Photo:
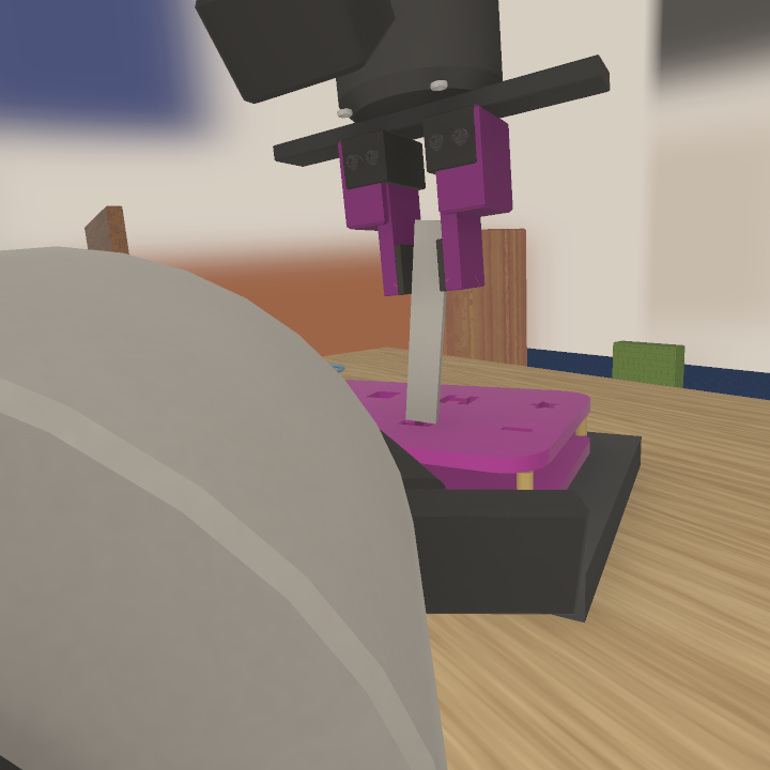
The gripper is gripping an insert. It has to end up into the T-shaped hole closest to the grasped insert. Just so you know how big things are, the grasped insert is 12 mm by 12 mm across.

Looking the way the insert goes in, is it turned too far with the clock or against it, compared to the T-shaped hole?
Against it
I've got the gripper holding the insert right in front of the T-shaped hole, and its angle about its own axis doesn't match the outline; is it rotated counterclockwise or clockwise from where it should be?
It's rotated 11° counterclockwise from where it should be.
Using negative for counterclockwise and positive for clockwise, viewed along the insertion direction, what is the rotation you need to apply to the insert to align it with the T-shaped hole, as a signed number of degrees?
+11°
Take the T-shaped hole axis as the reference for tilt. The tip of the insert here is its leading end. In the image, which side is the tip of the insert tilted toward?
Left
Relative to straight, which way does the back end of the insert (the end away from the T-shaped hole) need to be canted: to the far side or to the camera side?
Far side
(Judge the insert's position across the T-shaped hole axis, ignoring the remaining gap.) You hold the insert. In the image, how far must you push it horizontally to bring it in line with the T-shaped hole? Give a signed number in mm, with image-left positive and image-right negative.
+1.6 mm
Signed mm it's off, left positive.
-1.6 mm
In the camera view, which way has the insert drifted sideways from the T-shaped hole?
To the right
